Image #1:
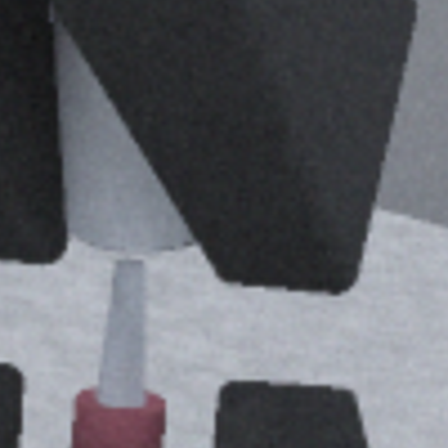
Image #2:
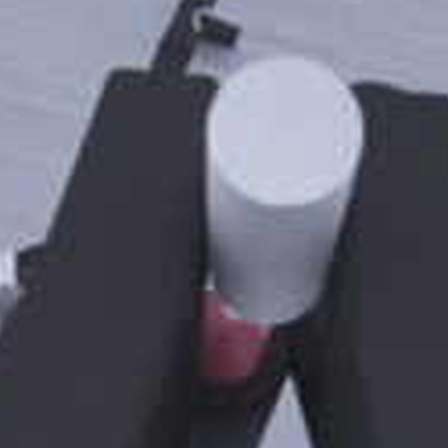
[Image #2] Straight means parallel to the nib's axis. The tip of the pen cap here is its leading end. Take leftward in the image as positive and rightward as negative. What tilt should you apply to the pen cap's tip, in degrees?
2°

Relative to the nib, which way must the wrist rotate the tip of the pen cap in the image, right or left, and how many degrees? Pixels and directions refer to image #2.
Left, 2 degrees

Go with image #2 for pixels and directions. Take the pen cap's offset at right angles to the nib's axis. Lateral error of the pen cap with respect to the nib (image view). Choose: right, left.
Right

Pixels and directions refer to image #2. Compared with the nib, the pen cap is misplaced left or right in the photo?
Right

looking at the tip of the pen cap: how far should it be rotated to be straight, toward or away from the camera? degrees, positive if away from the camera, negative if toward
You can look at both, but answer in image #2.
-9°

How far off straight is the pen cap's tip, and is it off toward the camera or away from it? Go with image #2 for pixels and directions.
9°, away from the camera

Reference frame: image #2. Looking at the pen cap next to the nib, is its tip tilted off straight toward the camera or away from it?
Its tip is tilted off away from the camera.
